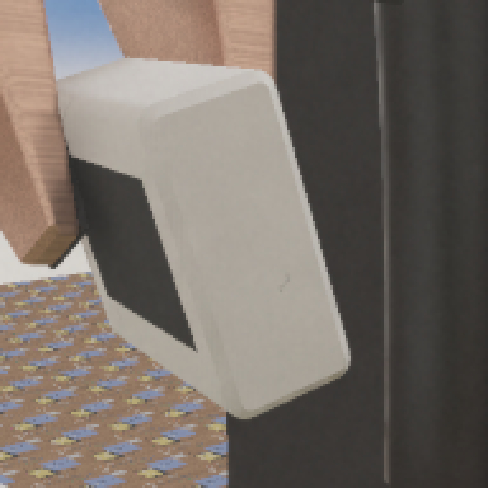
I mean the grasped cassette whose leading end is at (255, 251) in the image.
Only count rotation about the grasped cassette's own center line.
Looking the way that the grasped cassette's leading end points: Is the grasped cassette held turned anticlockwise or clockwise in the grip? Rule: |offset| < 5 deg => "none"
Clockwise

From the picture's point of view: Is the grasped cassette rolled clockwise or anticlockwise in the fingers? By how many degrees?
Anticlockwise, 22.6 deg

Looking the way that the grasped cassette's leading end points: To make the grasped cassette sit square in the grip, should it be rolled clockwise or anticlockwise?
Anticlockwise
